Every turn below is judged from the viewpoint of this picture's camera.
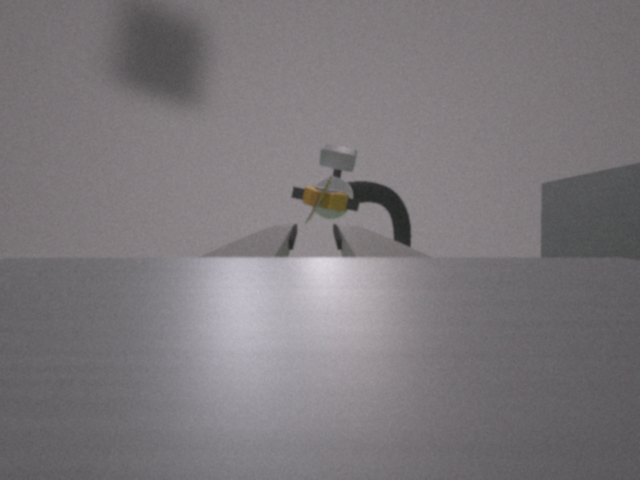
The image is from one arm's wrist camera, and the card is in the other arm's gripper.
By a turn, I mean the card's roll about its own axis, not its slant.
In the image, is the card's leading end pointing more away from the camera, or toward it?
toward
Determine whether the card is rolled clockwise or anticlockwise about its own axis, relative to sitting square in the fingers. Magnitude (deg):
16.8 degrees clockwise
